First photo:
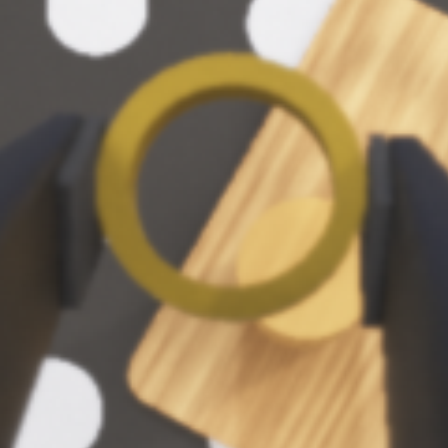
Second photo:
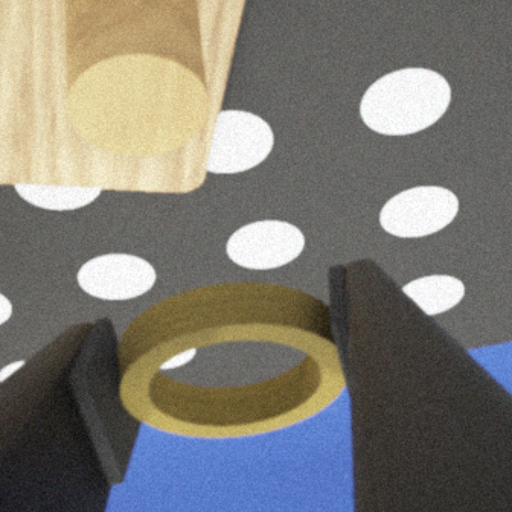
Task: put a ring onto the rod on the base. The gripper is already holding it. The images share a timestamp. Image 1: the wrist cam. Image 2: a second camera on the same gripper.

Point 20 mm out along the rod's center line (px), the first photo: (311, 248)
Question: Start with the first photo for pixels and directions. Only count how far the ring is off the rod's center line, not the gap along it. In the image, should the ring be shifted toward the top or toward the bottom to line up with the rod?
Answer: Toward the bottom
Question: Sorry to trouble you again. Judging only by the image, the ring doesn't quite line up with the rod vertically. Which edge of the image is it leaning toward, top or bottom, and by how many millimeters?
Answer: Top, 3 mm
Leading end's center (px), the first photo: (234, 193)
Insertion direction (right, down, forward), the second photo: [-0.12, -0.87, 0.49]
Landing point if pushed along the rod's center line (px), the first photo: (245, 244)
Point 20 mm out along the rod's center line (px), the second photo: (146, 220)
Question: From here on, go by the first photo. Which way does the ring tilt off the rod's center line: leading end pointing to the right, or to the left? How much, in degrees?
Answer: 0°
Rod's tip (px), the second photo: (138, 108)
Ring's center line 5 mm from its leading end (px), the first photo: (232, 185)
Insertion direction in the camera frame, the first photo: [-0.01, 0.15, 0.99]
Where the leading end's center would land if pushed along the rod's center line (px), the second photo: (204, 105)
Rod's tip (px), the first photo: (307, 267)
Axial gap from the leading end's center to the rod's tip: 40 mm
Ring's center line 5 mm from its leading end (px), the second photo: (235, 380)
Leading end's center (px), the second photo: (231, 345)
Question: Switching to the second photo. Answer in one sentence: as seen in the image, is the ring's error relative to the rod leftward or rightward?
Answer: Its error is rightward.
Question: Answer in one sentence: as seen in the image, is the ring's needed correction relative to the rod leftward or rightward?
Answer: Its needed correction is leftward.
